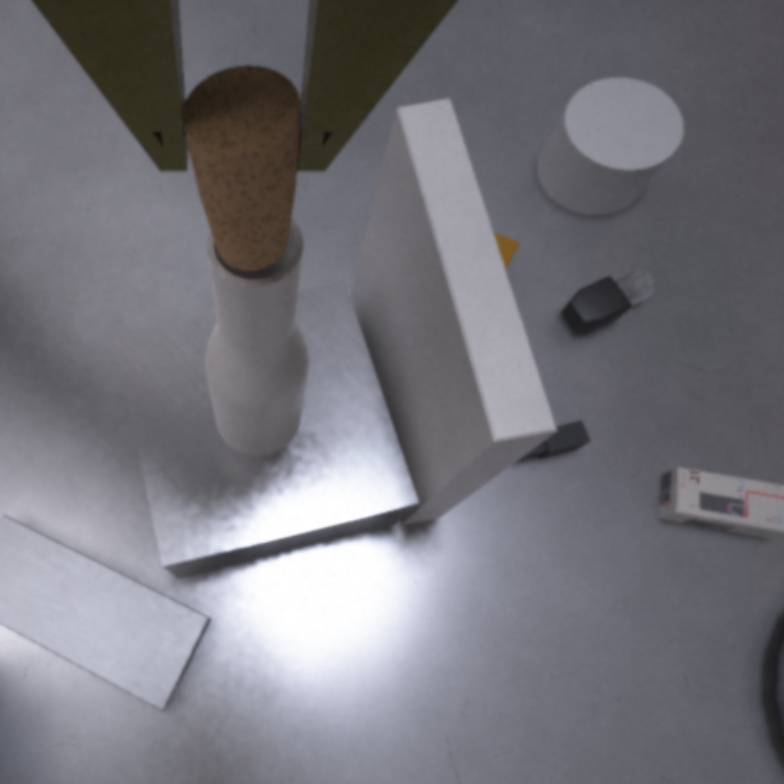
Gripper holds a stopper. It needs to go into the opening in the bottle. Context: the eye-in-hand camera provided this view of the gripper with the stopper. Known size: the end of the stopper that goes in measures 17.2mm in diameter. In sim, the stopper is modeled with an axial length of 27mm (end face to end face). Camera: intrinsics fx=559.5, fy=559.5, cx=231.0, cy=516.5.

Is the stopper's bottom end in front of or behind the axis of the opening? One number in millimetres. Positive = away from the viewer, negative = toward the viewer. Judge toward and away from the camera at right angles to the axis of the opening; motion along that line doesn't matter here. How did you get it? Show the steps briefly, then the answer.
Tip at (252, 240), opening at (254, 243)
Gap along the axis ≈ 8.2 mm
Pushed straight in, it lands at (252, 267)
Its miss has a component of 24.1 px toward the viewer
Scale that way ≈ 4.05 px/mm
Offset = 24.1 / 4.05 = 6.0 mm
So: -6.0
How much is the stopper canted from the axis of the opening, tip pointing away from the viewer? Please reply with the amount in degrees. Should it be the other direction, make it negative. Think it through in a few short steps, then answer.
Tip at (252, 240)
20 mm back along its center line: (244, 149)
If it were straight, that would be at (249, 153)
The difference has a component of 5.1 px away from the viewer
At about 5.02 px/mm, that's 5.1 / 5.02 = 1.0 mm
Its rear end leans asin(1.0 / 20) = 3° that way, so its tip points toward the viewer
So: -3
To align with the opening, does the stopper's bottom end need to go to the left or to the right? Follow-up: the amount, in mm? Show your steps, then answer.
Tip at (252, 240), opening at (254, 243)
Gap along the axis ≈ 8.2 mm
Pushed straight in, it lands at (252, 267)
Its miss has a component of 2.7 px to the left
Scale that way ≈ 4.68 px/mm
Offset = 2.7 / 4.68 = 0.6 mm
So: 0.6 mm right
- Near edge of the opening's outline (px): (255, 279)
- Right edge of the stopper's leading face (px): (287, 237)
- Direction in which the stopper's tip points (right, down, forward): [0.10, 0.28, 0.96]
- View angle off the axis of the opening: 39°
